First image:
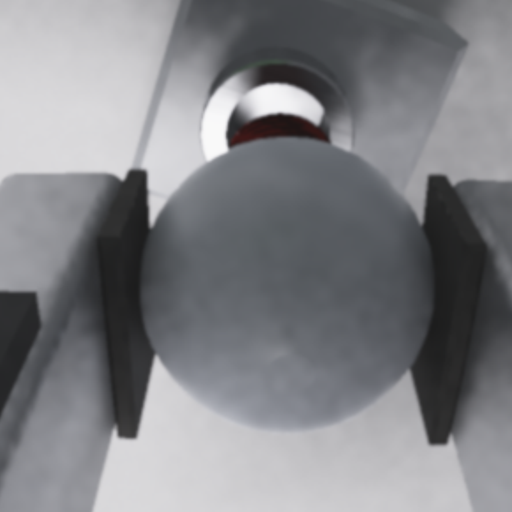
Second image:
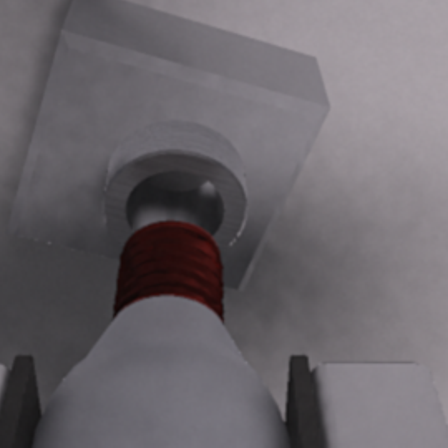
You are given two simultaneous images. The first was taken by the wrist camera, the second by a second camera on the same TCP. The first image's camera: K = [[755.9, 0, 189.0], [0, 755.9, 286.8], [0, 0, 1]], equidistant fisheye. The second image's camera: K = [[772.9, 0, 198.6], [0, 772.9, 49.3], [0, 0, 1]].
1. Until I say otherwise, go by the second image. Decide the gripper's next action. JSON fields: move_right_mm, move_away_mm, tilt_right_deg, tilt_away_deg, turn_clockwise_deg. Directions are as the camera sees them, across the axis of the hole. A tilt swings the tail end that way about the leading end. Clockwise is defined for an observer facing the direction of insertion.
{"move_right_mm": 0.2, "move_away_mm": 0.0, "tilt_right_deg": 0, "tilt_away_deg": 0, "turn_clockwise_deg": 0}
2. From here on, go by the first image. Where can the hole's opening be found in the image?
x=277, y=136
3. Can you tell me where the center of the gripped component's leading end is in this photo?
x=280, y=162
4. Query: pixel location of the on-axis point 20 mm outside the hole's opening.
x=280, y=195
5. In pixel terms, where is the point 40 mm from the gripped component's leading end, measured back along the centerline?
x=289, y=350
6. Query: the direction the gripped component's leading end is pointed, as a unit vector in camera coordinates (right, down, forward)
[0.09, -0.51, 0.85]
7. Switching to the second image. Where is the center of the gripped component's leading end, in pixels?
x=171, y=257
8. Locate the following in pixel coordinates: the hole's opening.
x=174, y=211
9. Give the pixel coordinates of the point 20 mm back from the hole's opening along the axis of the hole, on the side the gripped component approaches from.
x=170, y=316
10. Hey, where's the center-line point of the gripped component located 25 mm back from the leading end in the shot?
x=163, y=422
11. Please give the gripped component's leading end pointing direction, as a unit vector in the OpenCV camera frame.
[0.00, -0.46, 0.89]
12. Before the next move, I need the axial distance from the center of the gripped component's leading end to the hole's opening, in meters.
0.010 m
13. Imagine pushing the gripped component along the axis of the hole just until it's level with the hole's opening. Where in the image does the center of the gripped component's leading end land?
x=173, y=211
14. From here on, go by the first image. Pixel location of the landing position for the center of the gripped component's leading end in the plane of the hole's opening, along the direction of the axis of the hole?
x=278, y=136
